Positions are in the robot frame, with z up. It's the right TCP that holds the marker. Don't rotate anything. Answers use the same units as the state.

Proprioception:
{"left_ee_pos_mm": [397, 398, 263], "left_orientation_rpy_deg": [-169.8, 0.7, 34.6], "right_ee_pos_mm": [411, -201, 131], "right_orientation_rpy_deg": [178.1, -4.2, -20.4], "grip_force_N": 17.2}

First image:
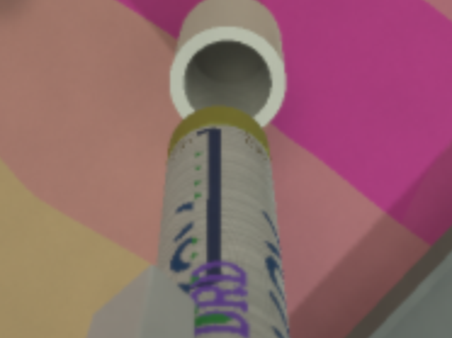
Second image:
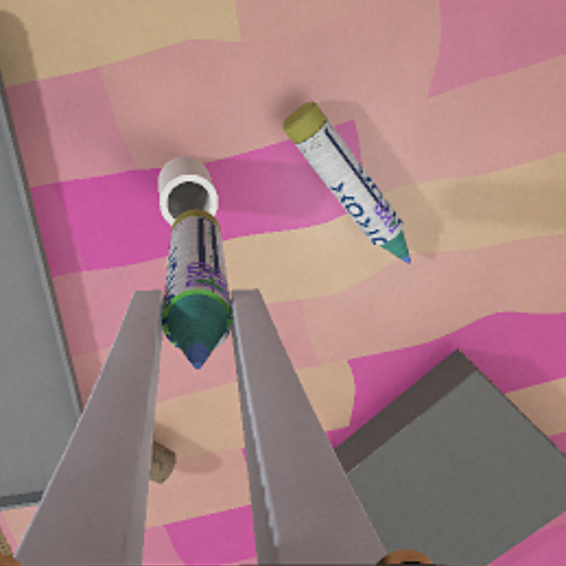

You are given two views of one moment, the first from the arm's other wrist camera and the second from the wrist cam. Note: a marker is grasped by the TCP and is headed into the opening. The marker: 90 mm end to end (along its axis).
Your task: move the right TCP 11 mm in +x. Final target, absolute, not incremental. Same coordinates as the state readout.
[422, -201, 131]
